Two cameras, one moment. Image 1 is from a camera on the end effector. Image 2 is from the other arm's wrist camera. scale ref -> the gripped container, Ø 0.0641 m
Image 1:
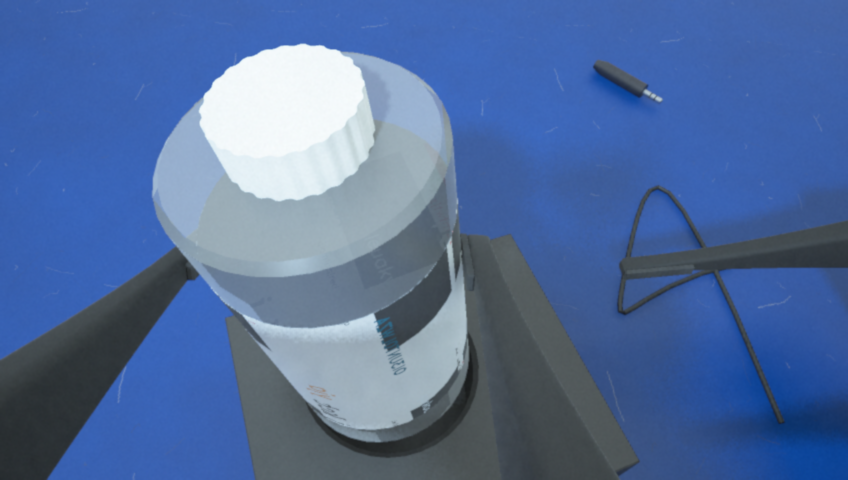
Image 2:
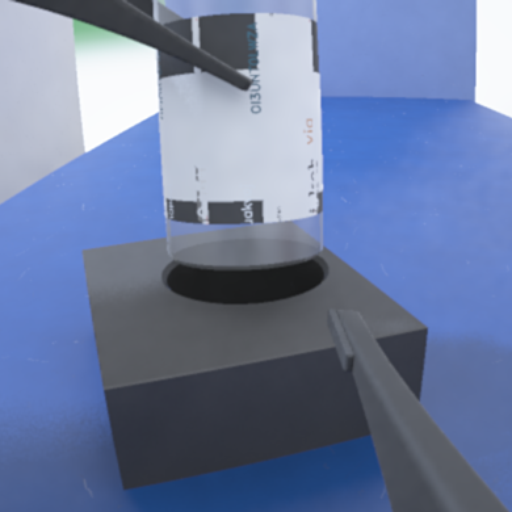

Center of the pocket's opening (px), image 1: (390, 364)
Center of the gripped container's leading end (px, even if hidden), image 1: (384, 357)
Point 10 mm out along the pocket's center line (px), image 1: (390, 354)
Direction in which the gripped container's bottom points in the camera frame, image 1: [0.10, 0.57, 0.82]
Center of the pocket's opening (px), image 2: (245, 269)
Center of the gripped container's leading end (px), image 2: (245, 252)
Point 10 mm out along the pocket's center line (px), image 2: (244, 246)
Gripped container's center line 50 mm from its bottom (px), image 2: (240, 130)
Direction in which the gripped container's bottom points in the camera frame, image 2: [0.04, 0.95, 0.31]
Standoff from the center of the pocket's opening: 6.7 mm
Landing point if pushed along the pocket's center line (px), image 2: (246, 267)
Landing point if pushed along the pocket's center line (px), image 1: (385, 363)
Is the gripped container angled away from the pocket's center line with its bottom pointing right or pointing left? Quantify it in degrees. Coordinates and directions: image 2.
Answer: 0°
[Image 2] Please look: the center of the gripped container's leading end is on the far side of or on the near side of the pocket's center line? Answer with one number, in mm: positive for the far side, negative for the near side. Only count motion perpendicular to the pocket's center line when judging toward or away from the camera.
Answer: 2.0
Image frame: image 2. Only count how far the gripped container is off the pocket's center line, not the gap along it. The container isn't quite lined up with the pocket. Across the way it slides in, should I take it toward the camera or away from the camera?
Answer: toward
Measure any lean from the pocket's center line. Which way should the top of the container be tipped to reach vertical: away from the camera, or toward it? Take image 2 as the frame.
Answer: toward
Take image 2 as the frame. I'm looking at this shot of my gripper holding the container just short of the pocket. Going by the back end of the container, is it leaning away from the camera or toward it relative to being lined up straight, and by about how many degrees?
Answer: Away from the camera, 8°
